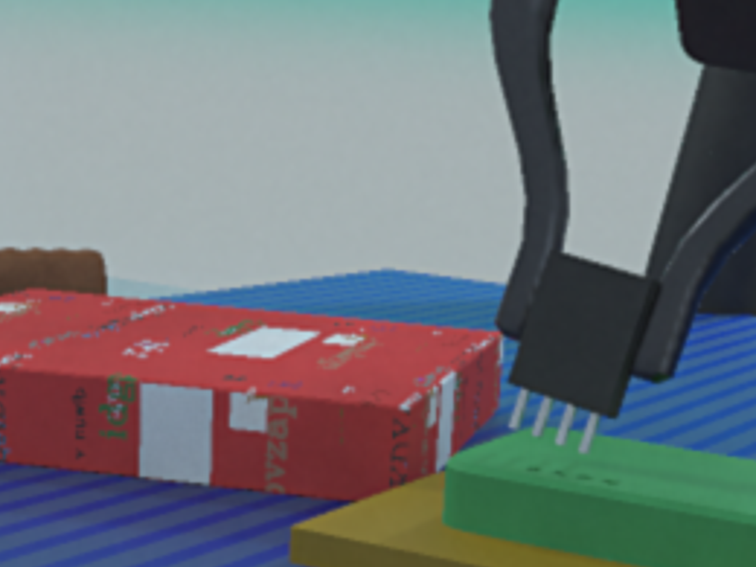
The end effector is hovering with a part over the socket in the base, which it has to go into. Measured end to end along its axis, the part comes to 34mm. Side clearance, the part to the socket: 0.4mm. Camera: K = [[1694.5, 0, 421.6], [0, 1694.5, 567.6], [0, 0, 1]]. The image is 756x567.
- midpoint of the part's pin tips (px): [548, 440]
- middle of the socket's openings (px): [572, 475]
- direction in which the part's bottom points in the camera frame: [-0.31, 0.94, 0.15]
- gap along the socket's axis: 3 mm
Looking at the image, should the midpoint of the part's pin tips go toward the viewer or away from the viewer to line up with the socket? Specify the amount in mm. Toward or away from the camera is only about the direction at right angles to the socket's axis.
Unclear from this view: probably between 18 mm toward and 7 mm toward. A closer look or another angle would help.
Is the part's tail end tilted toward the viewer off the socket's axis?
no
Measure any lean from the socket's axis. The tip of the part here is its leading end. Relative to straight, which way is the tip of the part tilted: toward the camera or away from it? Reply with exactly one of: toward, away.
toward
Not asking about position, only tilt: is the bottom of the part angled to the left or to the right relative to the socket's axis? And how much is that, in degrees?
14° left
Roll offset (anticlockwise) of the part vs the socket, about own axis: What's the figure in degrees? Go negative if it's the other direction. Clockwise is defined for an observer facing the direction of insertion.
-2
